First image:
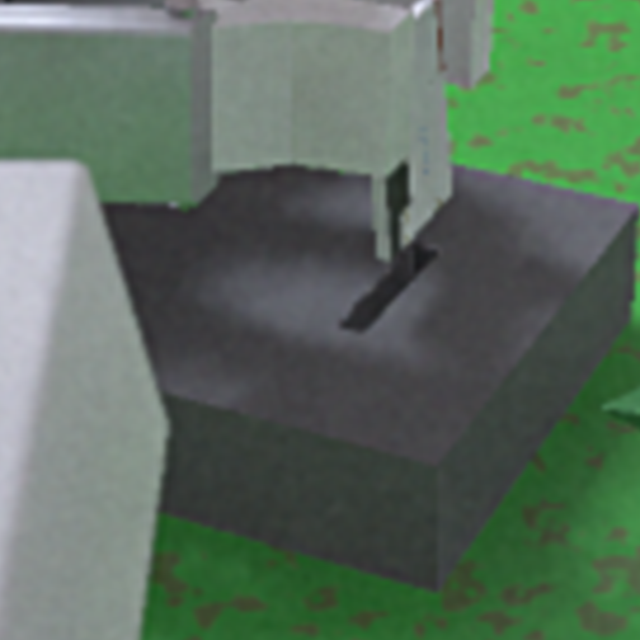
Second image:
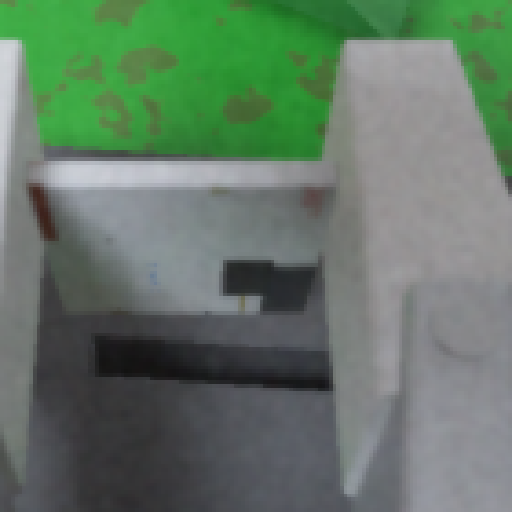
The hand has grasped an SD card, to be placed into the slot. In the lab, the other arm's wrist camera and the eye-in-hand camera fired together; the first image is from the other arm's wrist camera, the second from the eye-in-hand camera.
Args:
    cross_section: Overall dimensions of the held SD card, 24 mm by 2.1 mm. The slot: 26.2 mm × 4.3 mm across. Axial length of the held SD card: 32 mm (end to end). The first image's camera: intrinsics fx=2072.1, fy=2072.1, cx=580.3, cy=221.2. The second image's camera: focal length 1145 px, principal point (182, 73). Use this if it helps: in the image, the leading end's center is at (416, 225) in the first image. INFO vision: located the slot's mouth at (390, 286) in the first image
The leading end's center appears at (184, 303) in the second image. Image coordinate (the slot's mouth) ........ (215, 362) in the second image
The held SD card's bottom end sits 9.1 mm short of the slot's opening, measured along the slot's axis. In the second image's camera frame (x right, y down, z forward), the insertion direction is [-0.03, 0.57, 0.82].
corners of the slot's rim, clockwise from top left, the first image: (414, 243), (439, 249), (363, 332), (336, 325)
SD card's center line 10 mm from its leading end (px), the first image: (411, 164)
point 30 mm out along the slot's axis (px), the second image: (236, 236)
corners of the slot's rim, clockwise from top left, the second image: (94, 335), (338, 351), (339, 390), (90, 374)
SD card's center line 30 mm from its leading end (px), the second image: (182, 183)
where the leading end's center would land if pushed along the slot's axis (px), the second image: (181, 337)
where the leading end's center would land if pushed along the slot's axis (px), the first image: (416, 278)
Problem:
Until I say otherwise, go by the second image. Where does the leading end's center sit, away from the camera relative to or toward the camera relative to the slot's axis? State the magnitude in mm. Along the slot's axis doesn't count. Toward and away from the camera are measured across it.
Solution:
away, 2.3 mm
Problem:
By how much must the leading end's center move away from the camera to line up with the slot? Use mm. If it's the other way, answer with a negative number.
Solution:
-2.3
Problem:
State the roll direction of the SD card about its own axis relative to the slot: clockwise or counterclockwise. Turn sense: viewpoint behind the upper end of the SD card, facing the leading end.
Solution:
counterclockwise
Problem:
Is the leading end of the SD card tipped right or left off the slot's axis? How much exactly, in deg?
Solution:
right, 2°
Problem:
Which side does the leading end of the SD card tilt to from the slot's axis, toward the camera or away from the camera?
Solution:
away
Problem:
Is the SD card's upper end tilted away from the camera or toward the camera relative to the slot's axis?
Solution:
toward
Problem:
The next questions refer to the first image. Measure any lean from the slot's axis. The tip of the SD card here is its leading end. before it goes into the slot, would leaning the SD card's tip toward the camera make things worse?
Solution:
yes
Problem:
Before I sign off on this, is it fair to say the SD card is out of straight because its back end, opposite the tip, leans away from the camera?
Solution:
Yes
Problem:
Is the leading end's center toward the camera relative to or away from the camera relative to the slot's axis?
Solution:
away
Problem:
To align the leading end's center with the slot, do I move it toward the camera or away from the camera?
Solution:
toward
